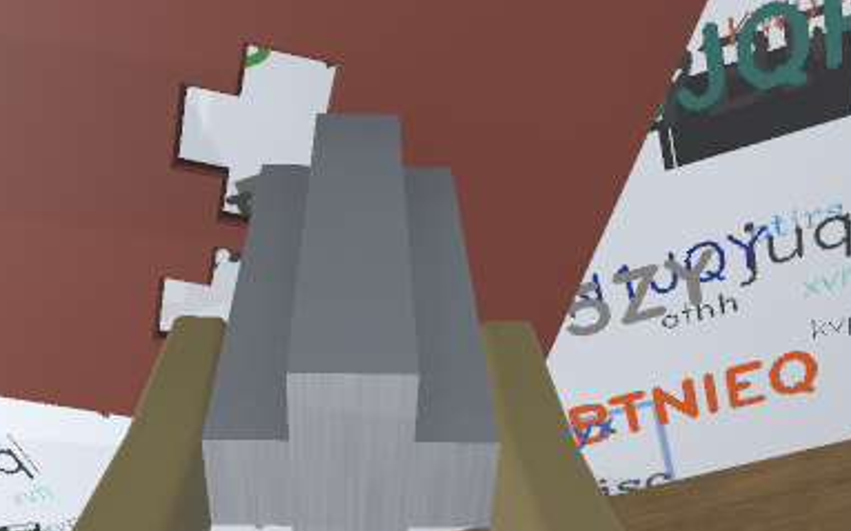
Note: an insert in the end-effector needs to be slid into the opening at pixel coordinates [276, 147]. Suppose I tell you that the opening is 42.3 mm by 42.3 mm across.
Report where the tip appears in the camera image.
(356, 201)
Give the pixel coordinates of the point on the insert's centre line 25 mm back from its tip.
(355, 261)
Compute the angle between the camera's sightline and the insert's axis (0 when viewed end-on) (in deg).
28
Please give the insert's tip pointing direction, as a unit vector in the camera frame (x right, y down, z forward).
[-0.01, -0.57, 0.82]
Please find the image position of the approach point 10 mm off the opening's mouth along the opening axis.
(272, 168)
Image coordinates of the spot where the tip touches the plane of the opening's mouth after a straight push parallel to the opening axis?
(356, 177)
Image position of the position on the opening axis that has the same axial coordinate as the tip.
(271, 169)
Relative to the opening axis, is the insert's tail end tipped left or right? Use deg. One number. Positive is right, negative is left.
0
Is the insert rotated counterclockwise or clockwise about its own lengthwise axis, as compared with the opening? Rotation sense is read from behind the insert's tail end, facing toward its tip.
counterclockwise
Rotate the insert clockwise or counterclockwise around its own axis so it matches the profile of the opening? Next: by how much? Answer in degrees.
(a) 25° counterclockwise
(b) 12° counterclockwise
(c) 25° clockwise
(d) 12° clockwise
d
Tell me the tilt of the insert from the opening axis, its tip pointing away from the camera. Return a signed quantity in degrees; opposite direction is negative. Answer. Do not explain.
1
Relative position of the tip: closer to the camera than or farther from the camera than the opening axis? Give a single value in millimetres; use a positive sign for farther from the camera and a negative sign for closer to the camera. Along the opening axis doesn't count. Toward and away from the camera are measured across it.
5
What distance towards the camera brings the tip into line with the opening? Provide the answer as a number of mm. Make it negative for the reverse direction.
5
